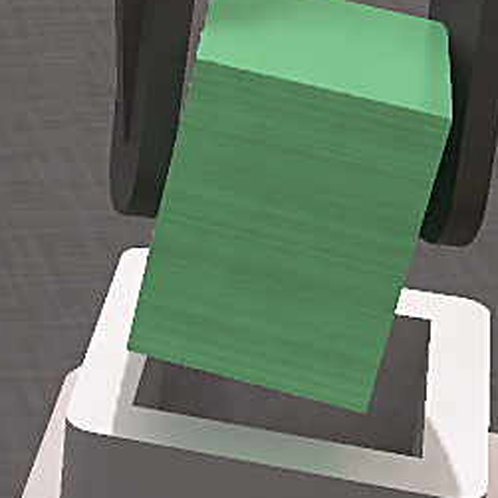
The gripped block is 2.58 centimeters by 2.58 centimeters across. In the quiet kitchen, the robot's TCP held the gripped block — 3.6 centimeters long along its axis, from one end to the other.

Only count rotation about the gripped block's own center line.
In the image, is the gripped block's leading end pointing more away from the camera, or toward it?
away
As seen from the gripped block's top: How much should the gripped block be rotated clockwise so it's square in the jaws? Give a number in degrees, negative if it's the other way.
-17
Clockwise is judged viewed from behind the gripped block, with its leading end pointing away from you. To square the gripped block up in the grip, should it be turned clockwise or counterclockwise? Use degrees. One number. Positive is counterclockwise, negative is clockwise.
17
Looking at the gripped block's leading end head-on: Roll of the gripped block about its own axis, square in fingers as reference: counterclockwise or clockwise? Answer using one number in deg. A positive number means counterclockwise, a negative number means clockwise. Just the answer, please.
17
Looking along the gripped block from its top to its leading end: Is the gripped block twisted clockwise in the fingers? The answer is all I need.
yes
